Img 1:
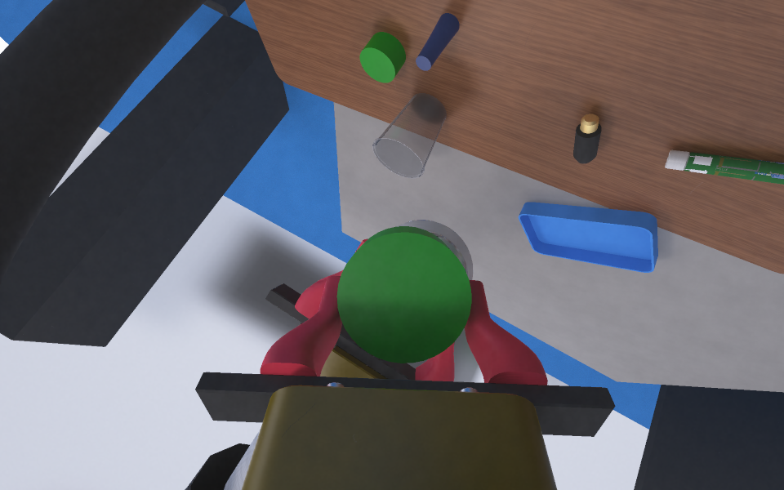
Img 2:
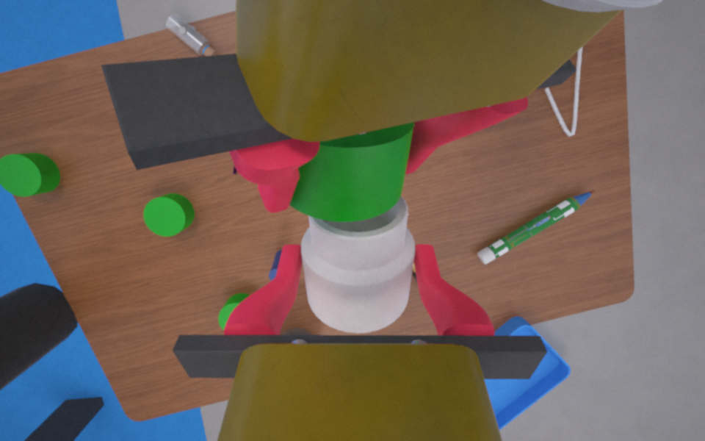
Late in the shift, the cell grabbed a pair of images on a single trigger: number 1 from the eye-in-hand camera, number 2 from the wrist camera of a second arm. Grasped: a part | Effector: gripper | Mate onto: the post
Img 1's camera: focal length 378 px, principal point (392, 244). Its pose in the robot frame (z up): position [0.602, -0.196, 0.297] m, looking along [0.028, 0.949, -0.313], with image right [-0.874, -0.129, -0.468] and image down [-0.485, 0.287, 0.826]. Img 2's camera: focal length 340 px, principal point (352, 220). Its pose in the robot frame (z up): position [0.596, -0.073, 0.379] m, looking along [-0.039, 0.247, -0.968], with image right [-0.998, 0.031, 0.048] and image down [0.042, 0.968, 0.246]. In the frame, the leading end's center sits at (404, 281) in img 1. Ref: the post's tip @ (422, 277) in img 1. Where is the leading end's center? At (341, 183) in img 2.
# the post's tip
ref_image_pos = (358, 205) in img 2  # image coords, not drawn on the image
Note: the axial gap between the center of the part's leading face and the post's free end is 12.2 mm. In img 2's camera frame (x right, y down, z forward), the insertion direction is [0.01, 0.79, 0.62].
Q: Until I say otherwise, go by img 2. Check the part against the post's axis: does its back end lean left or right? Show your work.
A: Leading end at (341, 183)
10 mm back along its center line: (342, 157)
If it were straight, that would be at (340, 157)
The difference has a component of 1.8 px right
At about 3.04 px/mm, that's 1.8 / 3.04 = 0.6 mm
Its back end leans asin(0.6 / 10) = 3° that way, so its leading end points left
So: right
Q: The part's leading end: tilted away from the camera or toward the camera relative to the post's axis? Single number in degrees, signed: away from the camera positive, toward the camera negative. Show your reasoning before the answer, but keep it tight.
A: If it were straight, the part would be seen about 58° from end-on
It's seen about 56° from end-on
Its back end leans 58 - 56 = 2° toward the camera, so its leading end points away from the camera
So: +2
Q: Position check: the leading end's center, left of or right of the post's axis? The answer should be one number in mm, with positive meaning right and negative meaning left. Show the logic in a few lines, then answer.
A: Leading end at (341, 183), post at (358, 205)
Gap along the axis ≈ 12.2 mm
Pushed straight on, it lands at (342, 211)
Its miss has a component of 16.0 px left
Scale that way ≈ 2.68 px/mm
Offset = 16.0 / 2.68 = 6.0 mm
So: -6.0
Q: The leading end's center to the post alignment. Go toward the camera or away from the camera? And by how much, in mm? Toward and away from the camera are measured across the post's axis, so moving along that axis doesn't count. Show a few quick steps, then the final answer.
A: Leading end at (341, 183), post at (358, 205)
Gap along the axis ≈ 12.2 mm
Pushed straight on, it lands at (342, 211)
Its miss has a component of 5.3 px toward the camera
Scale that way ≈ 1.59 px/mm
Offset = 5.3 / 1.59 = 3.3 mm
So: away, 3.3 mm
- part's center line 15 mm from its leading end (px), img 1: (404, 291)
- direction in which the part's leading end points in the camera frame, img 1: [0.03, -0.13, 0.99]
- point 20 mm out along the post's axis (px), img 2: (358, 158)
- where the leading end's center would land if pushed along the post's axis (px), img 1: (405, 276)
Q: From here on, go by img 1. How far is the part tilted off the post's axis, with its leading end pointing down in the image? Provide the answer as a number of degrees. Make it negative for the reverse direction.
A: -3
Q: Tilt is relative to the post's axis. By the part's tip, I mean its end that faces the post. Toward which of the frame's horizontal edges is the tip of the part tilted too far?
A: Toward the top edge
